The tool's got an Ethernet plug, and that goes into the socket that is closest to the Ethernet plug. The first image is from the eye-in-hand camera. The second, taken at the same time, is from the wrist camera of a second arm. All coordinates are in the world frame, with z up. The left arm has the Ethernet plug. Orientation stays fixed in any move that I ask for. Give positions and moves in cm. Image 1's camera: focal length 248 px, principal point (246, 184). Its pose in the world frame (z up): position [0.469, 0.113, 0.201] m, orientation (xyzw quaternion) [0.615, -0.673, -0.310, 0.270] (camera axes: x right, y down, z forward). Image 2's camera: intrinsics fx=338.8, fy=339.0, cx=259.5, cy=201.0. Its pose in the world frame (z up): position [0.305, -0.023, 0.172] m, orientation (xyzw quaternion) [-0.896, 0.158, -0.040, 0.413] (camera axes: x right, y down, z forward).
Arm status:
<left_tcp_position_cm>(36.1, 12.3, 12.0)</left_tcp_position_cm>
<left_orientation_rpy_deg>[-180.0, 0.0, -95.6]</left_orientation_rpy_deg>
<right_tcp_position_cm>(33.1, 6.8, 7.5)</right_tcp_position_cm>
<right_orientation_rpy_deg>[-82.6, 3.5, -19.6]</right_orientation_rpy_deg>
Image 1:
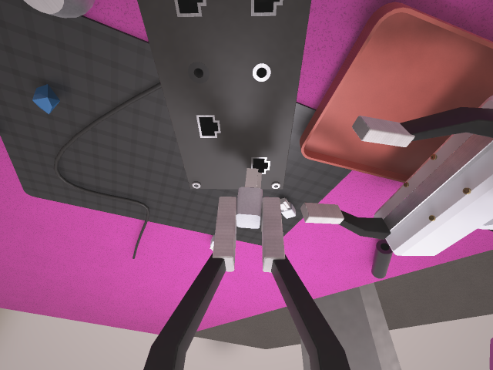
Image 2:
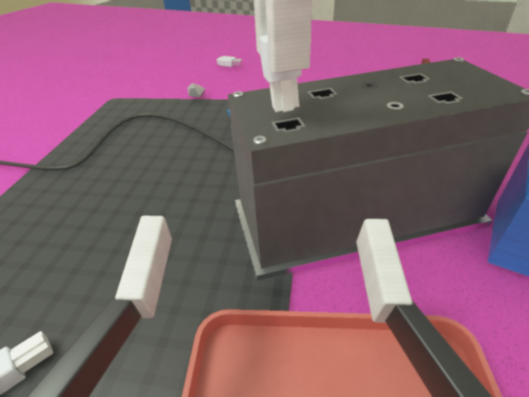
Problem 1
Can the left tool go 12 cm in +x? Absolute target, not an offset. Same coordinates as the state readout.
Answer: (48.1, 12.3, 12.0)
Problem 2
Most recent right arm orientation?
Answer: [-82.6, 3.5, -19.6]
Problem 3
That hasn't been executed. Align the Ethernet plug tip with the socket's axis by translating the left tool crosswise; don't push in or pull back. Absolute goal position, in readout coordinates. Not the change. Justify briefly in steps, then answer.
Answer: Now at (36.1, 12.3, 12.0)
Move by (0.0, -0.4, 0.0)
x: 36.1 + 0.0 = 36.1
y: 12.3 - 0.4 = 11.9
z: 12.0 + 0.0 = 12.0
Answer: (36.1, 11.9, 12.0)
